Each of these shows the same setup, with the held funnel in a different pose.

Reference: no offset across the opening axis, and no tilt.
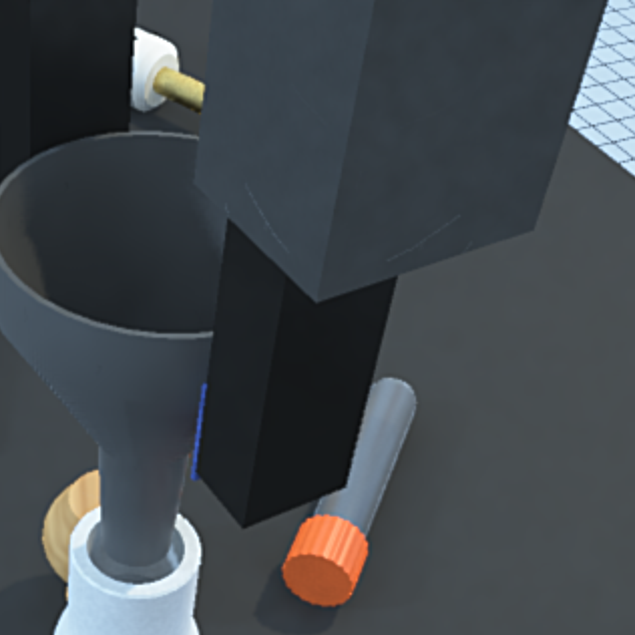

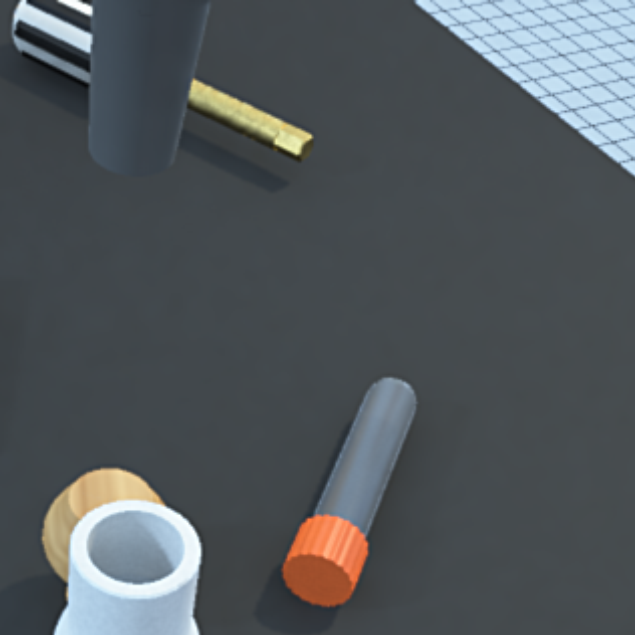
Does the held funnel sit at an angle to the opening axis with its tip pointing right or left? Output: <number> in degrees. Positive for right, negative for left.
-3
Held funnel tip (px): (131, 149)
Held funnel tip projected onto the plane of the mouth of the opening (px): (109, 507)
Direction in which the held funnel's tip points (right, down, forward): [-0.12, 0.64, 0.76]

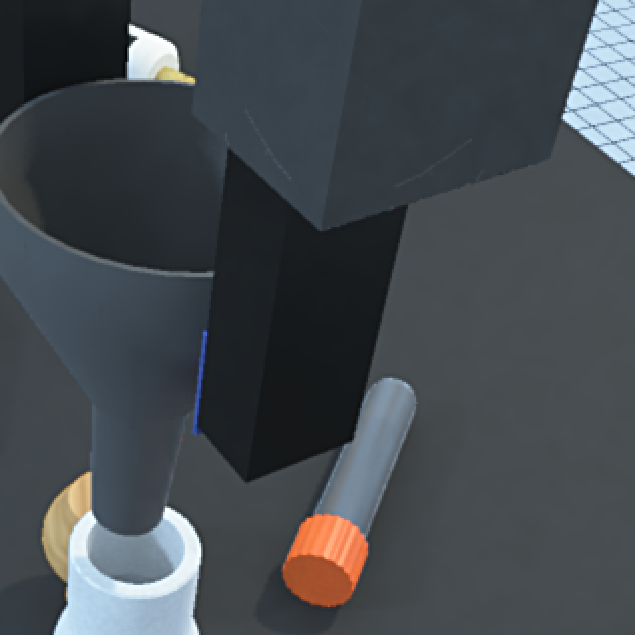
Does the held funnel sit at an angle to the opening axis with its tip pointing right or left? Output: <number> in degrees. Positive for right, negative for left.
-2
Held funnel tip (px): (127, 509)
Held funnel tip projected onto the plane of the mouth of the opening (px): (124, 551)
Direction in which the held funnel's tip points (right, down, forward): [-0.10, 0.71, 0.70]

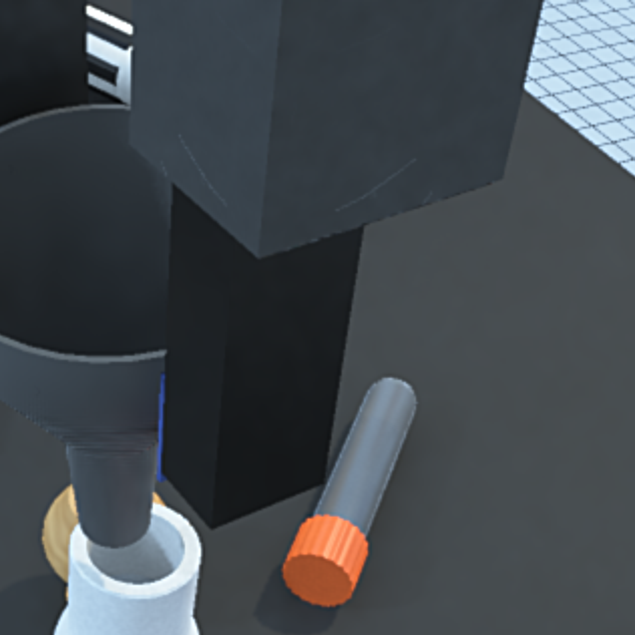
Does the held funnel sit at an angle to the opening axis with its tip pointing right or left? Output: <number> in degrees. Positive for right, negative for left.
3
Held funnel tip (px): (114, 518)
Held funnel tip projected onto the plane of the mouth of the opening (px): (112, 554)
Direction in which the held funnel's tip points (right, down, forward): [0.00, 0.61, 0.80]

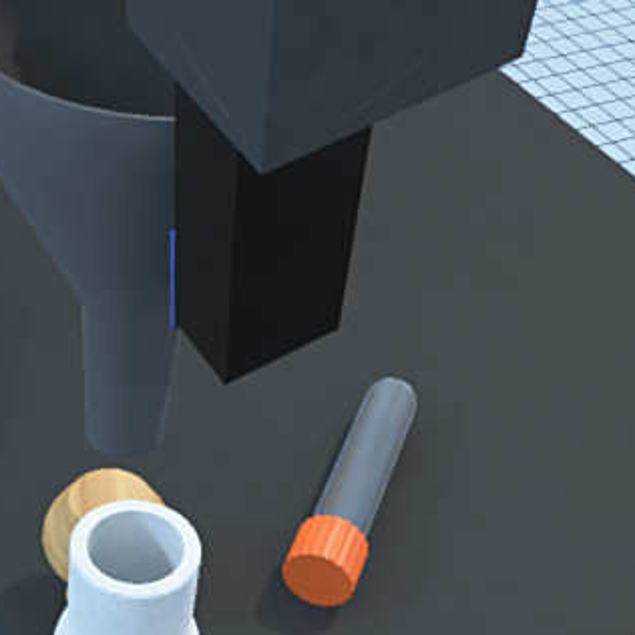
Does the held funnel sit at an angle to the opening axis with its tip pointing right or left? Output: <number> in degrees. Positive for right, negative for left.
0
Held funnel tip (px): (124, 432)
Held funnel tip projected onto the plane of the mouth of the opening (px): (115, 553)
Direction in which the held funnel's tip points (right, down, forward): [-0.07, 0.75, 0.66]

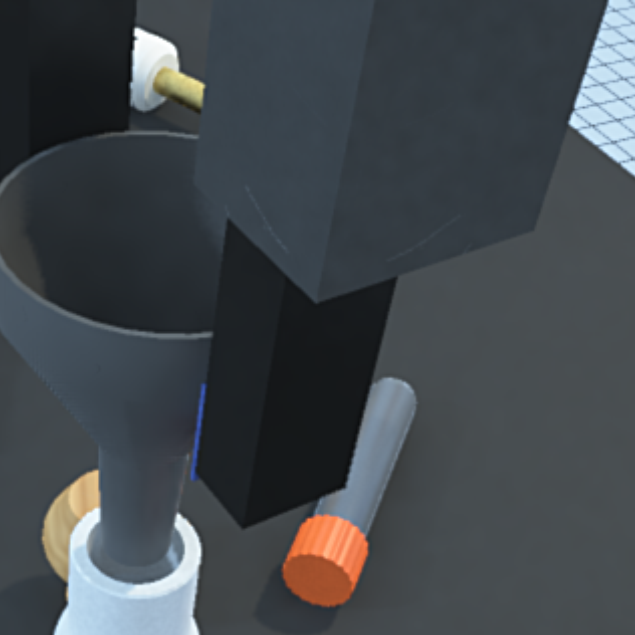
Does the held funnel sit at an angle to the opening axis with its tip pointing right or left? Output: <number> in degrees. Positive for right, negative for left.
0
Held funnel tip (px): (135, 540)
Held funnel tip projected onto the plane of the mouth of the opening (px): (135, 546)
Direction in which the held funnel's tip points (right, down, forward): [-0.06, 0.70, 0.71]

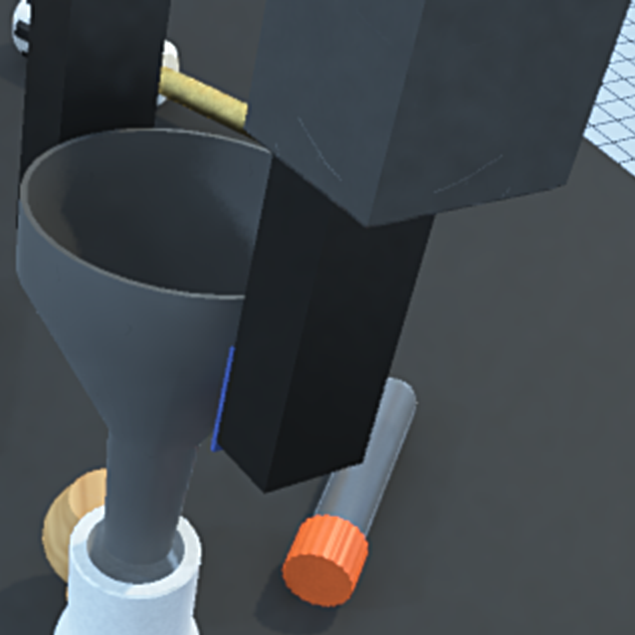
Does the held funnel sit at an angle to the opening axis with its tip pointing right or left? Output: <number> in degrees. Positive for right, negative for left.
-3
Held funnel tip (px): (137, 540)
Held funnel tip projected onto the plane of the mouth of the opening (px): (137, 543)
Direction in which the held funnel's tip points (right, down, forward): [-0.12, 0.76, 0.64]

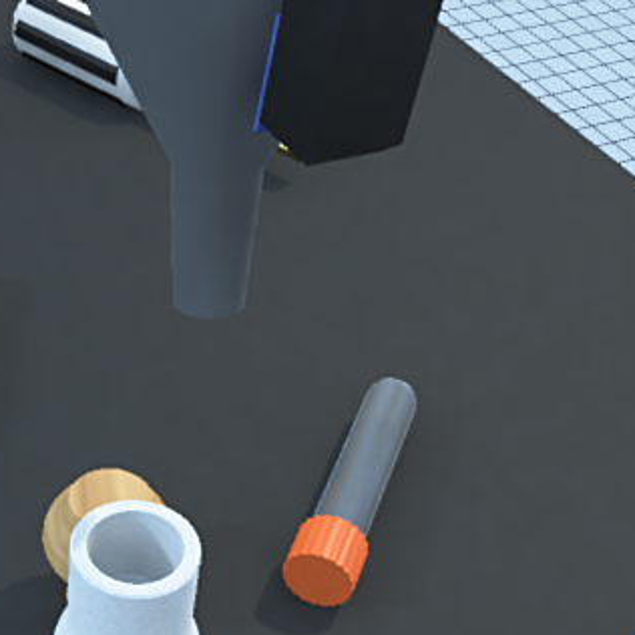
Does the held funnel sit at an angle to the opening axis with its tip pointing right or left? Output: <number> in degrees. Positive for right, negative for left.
3
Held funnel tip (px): (208, 303)
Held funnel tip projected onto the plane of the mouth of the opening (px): (191, 440)
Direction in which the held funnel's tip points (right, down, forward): [-0.03, 0.84, 0.53]
